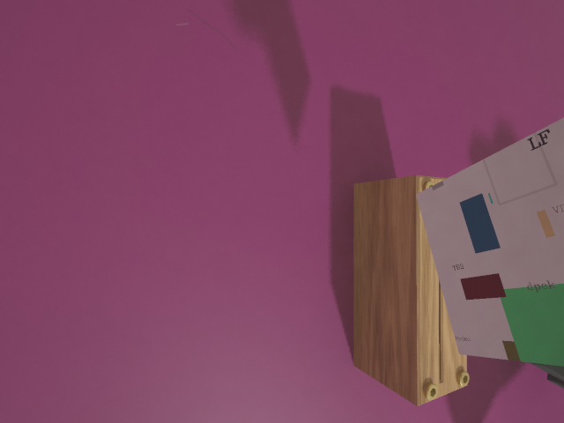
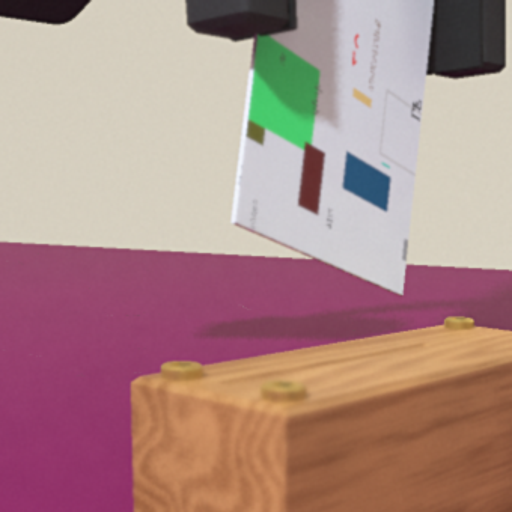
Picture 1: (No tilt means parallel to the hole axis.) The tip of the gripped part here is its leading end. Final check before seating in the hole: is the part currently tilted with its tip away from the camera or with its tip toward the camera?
It is tilted with its tip 13° away from the camera.
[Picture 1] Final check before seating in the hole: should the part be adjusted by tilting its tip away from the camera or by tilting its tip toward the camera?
It should be adjusted by tilting its tip 13° toward the camera.
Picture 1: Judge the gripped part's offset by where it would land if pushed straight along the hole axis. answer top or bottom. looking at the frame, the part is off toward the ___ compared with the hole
top
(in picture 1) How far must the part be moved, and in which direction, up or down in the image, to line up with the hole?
16.4 mm down
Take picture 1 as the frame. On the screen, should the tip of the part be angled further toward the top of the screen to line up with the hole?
Yes
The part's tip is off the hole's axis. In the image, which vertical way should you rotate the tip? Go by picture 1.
Up
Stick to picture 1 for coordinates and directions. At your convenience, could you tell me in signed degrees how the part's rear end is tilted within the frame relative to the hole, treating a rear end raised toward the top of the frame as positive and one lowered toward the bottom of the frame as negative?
+15°
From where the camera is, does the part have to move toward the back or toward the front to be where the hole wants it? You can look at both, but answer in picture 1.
back
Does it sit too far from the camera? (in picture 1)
No.
